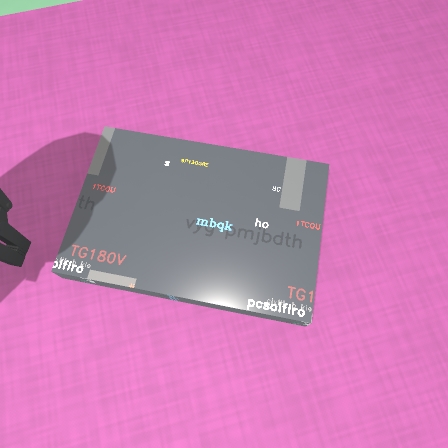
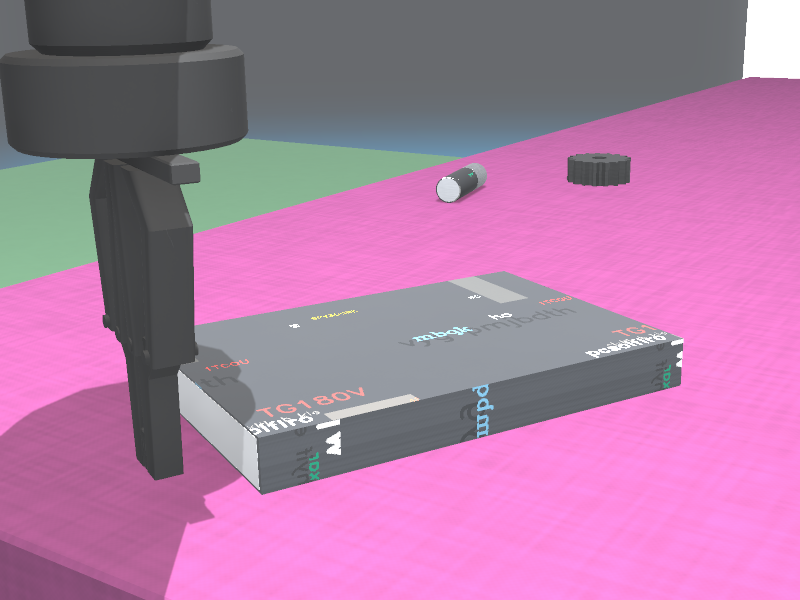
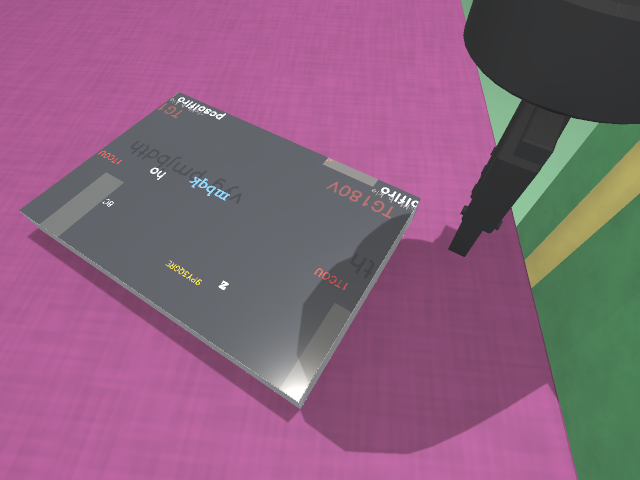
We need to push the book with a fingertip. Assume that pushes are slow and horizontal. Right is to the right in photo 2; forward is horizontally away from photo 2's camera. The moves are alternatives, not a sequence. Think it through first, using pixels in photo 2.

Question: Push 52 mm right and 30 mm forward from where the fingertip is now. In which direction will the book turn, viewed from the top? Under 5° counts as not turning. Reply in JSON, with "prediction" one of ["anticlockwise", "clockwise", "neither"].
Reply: Center of mass: (407, 359)
Path: (159, 465) to (319, 427)
Looking along the push, its line passes 56 mm right of the center of mass.
Pushing on the right turns it counterclockwise.
Answer: {"prediction": "anticlockwise"}

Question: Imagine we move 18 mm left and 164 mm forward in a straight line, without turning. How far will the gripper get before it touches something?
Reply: Path of the gripper's tip: (159, 465) to (194, 320)
Height above the table: 15 mm to 15 mm
After 69 mm, a finger hits the book at (179, 367).
Answer: About 69 mm

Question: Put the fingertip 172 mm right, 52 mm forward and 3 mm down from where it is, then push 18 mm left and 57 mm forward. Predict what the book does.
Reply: Center of mass: (407, 359)
Path: (633, 407) to (565, 358)
Looking along the push, its line passes 64 mm right of the center of mass.
Pushing on the right turns it counterclockwise.
Answer: It slides, and turns counterclockwise by about 15° (seen from above).

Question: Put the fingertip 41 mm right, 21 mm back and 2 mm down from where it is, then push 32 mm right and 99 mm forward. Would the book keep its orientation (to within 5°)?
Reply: Center of mass: (407, 359)
Path: (273, 495) to (377, 383)
Looking along the push, its line passes 1 mm left of the center of mass.
The fingertip meets that side 48° from head-on, so it slides along it, and the force ends up left of the center of mass.
That turns it clockwise.
Answer: No.

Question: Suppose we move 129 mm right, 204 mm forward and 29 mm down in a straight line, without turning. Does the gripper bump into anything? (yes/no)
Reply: Path of the gripper's tip: (159, 465) to (489, 345)
Height above the table: 15 mm to -14 mm
After 31 mm, a finger hits the book at (221, 404).
Answer: yes

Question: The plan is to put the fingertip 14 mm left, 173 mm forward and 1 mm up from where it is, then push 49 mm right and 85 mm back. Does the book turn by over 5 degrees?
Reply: Center of mass: (407, 359)
Path: (206, 312) to (288, 370)
Looking along the push, its line passes 57 mm right of the center of mass.
Pushing on the right turns it counterclockwise.
Answer: Yes.
